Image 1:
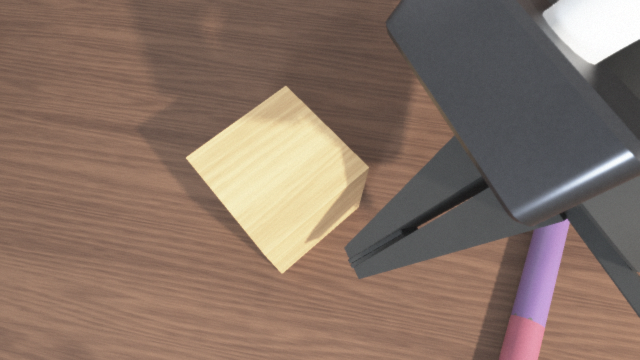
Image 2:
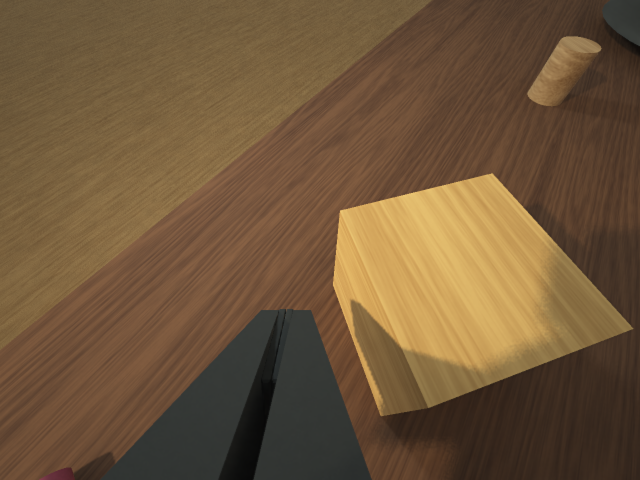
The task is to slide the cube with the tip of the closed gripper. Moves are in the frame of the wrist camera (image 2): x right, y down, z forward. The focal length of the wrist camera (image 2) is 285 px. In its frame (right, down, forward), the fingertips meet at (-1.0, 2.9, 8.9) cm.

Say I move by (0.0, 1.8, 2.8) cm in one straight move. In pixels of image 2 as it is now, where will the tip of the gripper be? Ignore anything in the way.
(295, 355)

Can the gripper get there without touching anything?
Yes.

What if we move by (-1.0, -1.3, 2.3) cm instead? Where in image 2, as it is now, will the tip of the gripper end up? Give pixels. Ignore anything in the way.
(269, 280)

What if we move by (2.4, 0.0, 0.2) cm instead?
(363, 330)

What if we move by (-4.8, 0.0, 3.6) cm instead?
(187, 305)
